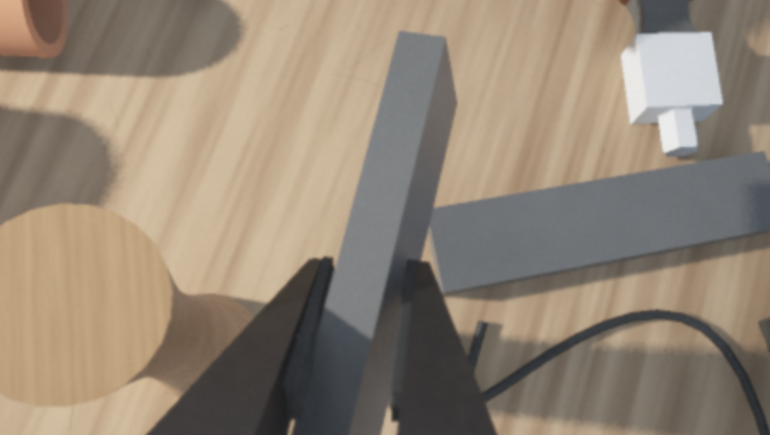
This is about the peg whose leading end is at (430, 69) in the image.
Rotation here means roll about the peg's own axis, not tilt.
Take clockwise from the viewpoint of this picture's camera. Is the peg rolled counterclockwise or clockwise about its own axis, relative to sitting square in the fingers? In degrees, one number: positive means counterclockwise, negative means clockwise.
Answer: +6
